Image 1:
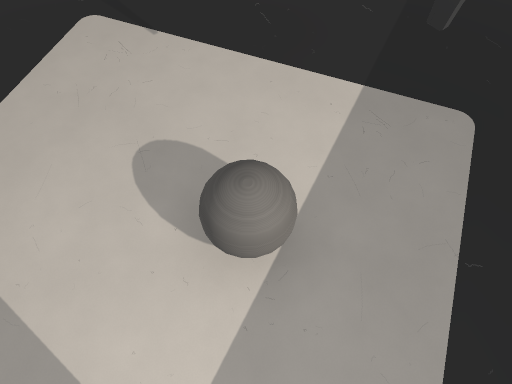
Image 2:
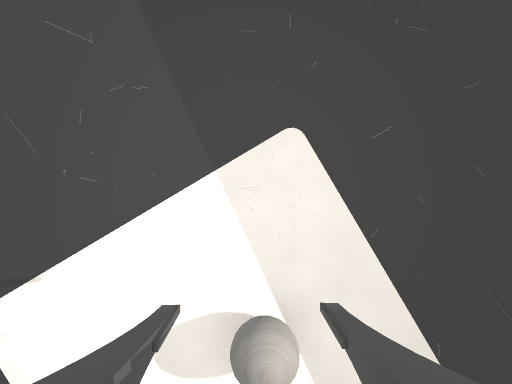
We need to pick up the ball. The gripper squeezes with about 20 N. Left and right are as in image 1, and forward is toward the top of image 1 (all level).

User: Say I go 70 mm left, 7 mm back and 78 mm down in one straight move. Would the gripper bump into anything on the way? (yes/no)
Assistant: no
